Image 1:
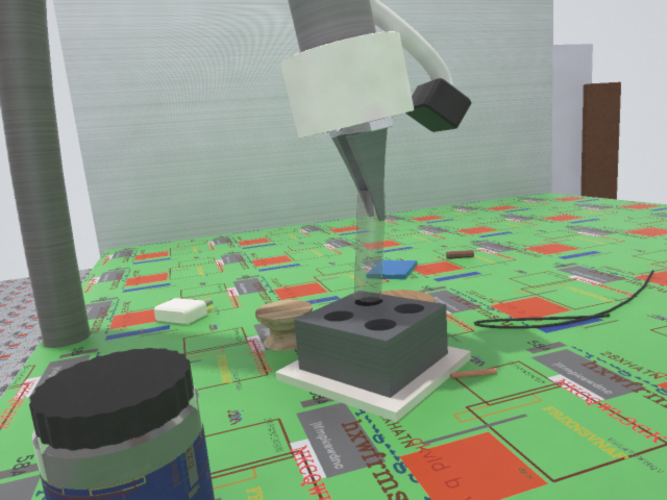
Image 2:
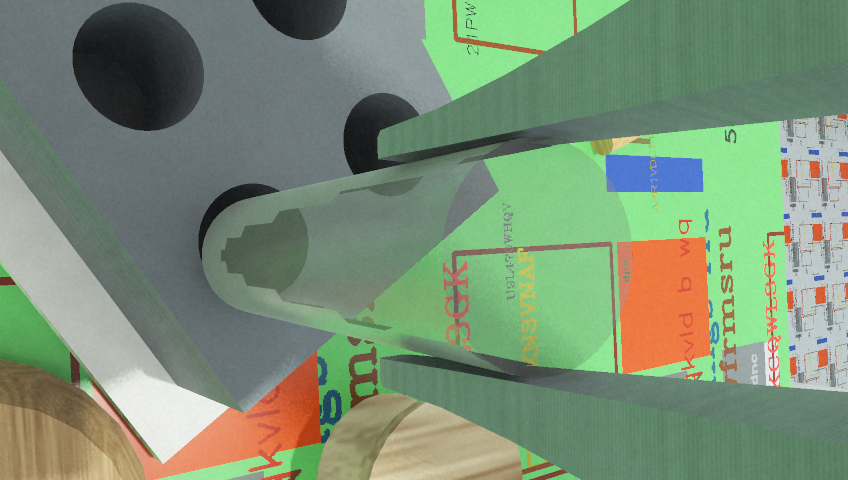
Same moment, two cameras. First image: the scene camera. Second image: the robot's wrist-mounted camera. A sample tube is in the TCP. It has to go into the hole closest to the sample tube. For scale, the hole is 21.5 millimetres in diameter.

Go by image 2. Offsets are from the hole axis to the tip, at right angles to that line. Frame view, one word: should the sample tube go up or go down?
up
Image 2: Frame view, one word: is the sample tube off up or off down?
down
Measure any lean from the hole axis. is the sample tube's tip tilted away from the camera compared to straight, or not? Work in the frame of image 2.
yes
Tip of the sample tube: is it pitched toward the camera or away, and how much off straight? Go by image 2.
Away, 7°
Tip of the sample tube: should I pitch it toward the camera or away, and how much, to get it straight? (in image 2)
Toward, 7°
